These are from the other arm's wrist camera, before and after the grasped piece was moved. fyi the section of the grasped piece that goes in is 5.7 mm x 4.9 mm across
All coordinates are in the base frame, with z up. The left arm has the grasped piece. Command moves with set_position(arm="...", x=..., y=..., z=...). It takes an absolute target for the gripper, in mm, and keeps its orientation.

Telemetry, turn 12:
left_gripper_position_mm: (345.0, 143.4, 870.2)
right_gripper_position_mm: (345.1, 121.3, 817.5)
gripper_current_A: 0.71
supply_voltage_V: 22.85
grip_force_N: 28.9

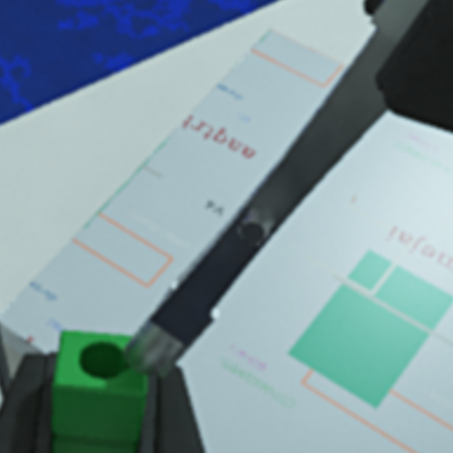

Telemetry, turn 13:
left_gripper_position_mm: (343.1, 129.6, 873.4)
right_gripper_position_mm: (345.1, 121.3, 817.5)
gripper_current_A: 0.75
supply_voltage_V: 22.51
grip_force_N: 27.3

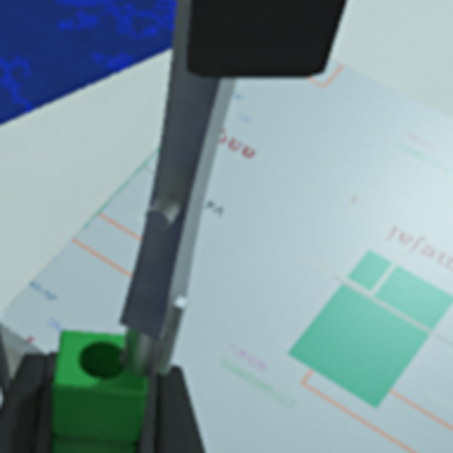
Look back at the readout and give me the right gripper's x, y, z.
(345.1, 121.3, 817.5)

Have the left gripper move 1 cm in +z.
set_position(arm="left", x=343.1, y=129.6, z=883.4)
